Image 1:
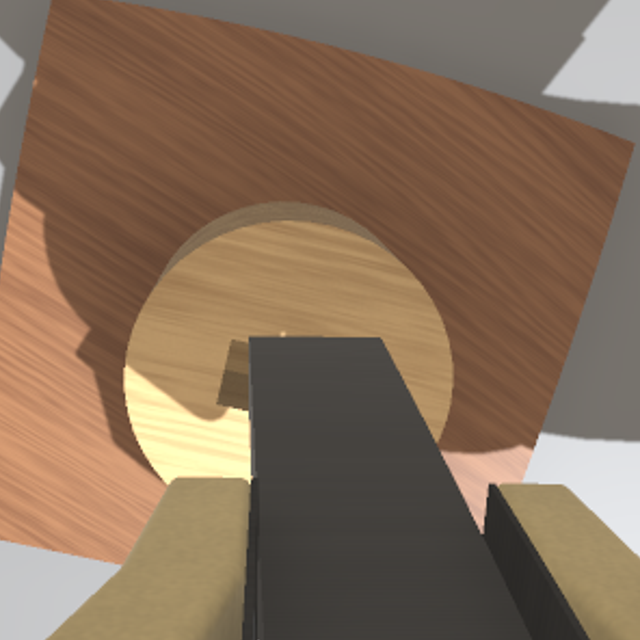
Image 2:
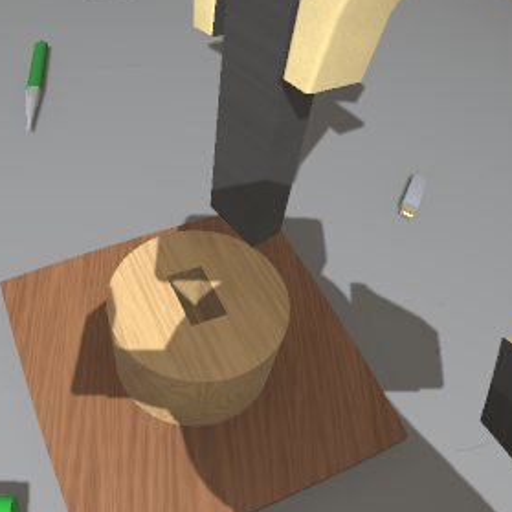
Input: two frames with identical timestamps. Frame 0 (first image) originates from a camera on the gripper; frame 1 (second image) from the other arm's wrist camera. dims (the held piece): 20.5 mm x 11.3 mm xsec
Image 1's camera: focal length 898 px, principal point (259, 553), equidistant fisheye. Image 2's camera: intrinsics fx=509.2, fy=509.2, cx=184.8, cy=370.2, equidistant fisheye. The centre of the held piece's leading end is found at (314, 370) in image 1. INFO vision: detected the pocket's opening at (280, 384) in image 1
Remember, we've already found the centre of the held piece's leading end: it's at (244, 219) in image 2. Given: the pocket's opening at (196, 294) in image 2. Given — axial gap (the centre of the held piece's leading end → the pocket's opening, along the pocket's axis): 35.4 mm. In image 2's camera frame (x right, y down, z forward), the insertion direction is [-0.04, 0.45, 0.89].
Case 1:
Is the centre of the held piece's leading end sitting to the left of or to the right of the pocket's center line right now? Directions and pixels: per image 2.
Right
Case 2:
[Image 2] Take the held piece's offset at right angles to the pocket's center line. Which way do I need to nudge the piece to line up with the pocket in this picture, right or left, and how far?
Left, 12.2 mm
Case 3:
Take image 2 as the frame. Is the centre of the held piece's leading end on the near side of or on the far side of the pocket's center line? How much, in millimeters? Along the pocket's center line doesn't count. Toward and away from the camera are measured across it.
Far side, 6.2 mm
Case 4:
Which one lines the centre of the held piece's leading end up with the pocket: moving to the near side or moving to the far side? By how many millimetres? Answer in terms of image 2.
Near side, 6.2 mm
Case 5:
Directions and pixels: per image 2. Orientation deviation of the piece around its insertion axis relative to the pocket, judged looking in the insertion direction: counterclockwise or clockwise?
counterclockwise
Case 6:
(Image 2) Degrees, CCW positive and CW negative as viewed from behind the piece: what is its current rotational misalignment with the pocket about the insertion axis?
13°
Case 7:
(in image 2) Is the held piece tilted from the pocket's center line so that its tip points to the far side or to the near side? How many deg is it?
Far side, 2°
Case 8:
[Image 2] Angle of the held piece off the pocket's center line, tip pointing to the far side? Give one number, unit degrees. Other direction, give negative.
2
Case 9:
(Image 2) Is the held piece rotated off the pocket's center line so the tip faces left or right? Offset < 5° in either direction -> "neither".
neither
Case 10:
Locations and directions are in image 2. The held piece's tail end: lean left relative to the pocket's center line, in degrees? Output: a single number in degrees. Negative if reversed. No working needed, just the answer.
1
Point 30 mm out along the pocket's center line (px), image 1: (285, 436)
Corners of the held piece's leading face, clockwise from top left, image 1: (248, 336), (381, 337), (376, 404), (248, 404)
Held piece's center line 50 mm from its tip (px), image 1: (351, 519)
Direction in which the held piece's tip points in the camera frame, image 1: [-0.02, -0.50, 0.87]
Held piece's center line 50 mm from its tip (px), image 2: (266, 84)
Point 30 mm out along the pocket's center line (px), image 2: (201, 239)
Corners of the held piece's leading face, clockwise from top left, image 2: (210, 206), (237, 192), (279, 232), (251, 248)
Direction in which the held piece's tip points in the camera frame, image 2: [-0.02, 0.42, 0.91]
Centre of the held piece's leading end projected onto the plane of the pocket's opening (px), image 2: (231, 286)
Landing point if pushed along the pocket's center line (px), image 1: (302, 321)
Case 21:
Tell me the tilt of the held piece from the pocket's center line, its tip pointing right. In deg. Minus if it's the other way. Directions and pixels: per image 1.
-1
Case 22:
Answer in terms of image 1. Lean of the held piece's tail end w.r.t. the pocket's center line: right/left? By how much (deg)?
Right, 1°
